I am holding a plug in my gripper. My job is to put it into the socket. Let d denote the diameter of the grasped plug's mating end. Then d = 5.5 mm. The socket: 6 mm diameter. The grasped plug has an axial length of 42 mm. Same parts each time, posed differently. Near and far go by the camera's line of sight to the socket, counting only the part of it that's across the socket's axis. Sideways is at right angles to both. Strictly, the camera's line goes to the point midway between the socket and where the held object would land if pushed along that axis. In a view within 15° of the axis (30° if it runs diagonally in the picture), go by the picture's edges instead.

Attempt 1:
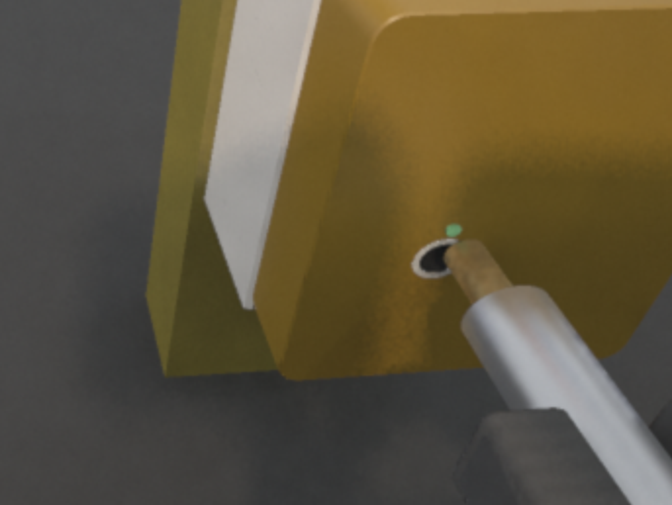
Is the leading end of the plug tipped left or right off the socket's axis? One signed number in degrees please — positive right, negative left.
1
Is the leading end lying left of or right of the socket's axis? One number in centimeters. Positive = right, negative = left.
0.31
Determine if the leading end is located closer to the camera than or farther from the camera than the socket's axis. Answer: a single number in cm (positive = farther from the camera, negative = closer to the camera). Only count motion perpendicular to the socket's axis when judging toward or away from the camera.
-0.01
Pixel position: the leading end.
[460, 248]

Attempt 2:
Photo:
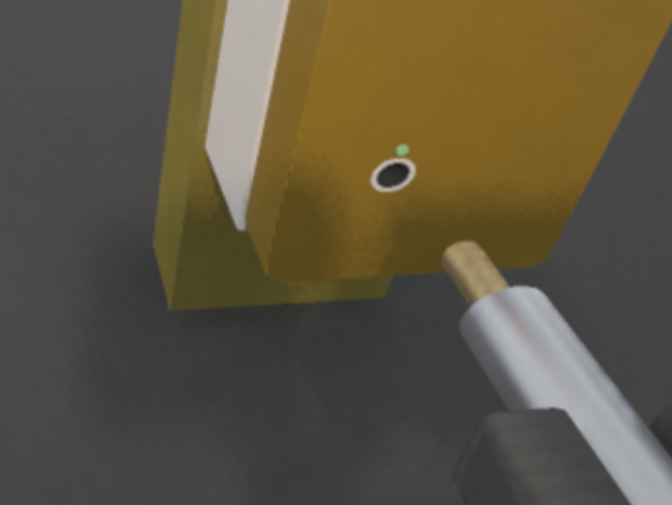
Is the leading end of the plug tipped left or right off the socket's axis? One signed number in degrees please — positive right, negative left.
0
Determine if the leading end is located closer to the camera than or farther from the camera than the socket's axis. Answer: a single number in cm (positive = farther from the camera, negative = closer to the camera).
-1.13
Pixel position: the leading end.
[457, 251]

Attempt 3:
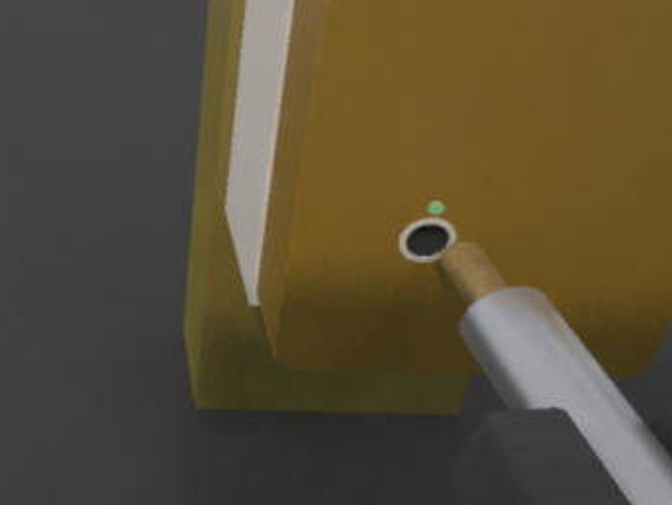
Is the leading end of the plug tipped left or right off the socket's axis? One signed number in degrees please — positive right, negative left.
-2
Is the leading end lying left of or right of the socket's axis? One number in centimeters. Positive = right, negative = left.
0.26
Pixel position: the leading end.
[457, 251]

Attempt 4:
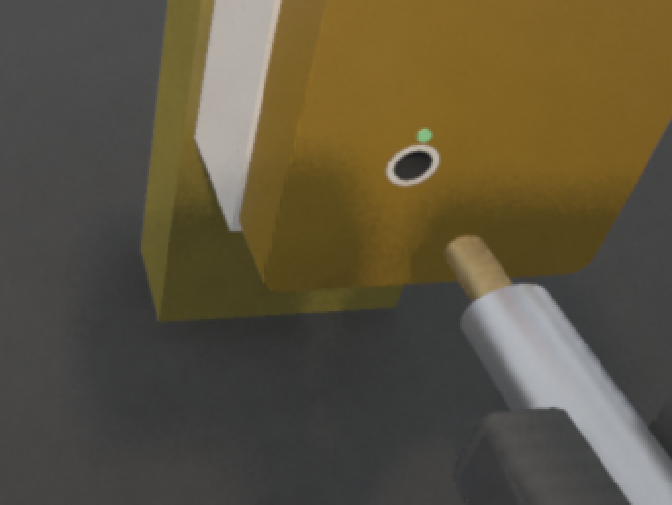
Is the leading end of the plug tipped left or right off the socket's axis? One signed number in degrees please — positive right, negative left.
2
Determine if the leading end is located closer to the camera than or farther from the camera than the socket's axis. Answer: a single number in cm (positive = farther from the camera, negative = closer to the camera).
0.44
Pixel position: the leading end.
[460, 244]

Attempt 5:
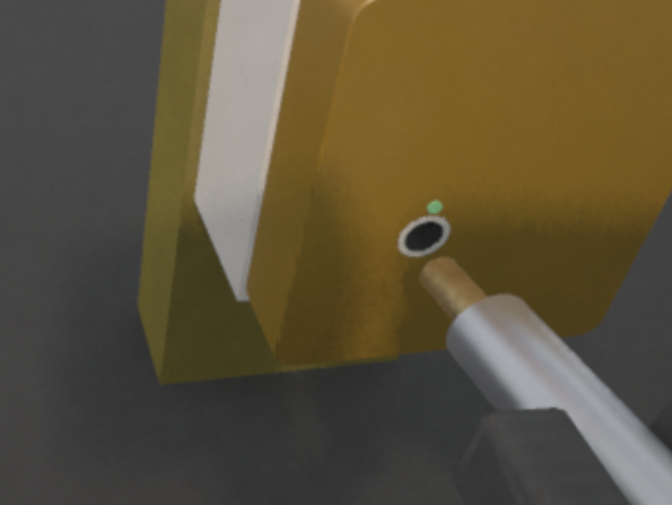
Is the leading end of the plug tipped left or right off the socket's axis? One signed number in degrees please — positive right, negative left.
-4
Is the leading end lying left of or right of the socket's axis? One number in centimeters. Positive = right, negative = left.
-0.16
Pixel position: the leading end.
[434, 268]

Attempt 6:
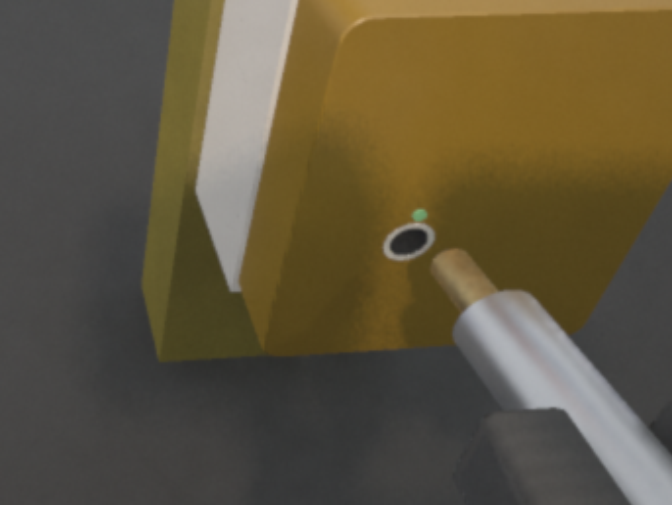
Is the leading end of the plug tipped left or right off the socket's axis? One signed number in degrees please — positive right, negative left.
-4
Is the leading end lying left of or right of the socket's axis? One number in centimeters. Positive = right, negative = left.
0.31
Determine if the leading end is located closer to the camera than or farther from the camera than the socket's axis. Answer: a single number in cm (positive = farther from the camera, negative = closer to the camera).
-0.40
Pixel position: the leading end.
[445, 259]

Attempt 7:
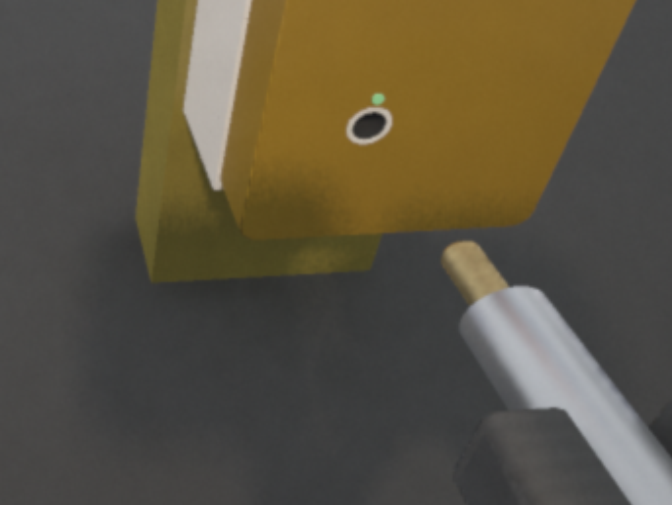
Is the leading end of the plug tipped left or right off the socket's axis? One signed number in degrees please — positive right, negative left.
0
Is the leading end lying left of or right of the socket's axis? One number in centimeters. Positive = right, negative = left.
0.00
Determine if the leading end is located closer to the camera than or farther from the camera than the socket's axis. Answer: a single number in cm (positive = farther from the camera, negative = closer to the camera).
0.00
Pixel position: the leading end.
[457, 251]

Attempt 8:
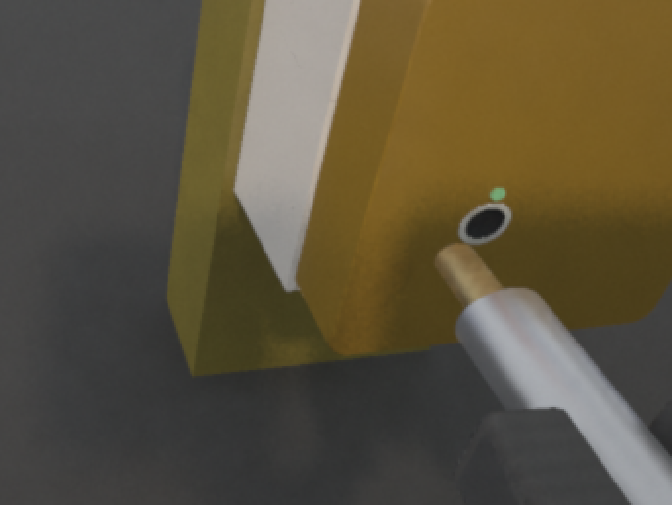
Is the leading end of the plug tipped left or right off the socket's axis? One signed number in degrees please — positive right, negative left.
2
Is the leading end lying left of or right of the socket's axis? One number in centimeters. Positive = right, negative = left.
-0.63
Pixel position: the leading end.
[450, 253]
